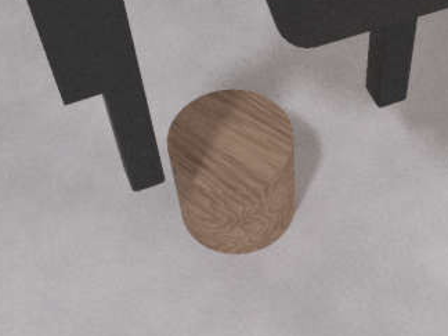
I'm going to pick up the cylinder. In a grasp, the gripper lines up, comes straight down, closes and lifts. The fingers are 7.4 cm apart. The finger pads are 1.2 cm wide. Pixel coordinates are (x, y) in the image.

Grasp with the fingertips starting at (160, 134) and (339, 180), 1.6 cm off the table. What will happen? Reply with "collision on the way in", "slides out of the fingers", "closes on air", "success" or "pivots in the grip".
success
